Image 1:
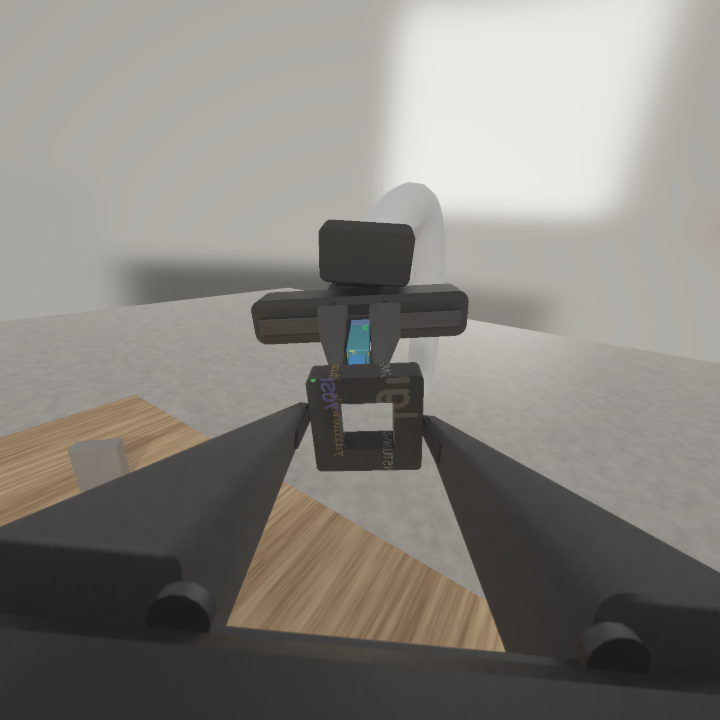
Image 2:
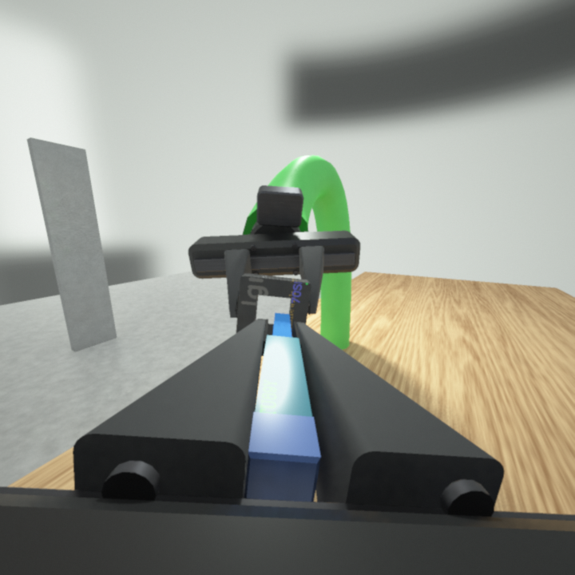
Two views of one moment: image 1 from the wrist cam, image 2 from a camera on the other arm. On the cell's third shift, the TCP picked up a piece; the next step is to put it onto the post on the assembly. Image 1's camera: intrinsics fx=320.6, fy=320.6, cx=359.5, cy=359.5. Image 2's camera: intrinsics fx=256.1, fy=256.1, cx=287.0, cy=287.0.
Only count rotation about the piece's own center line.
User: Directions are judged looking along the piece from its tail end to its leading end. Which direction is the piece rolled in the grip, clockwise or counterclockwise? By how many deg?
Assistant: Counterclockwise, 9°
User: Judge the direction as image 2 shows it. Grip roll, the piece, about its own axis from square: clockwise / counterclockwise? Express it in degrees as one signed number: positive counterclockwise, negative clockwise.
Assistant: -9
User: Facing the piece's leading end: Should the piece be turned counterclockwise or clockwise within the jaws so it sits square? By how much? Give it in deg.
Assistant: Counterclockwise, 9°
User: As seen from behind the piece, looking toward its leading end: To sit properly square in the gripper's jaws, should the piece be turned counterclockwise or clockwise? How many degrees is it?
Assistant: Clockwise, 9°
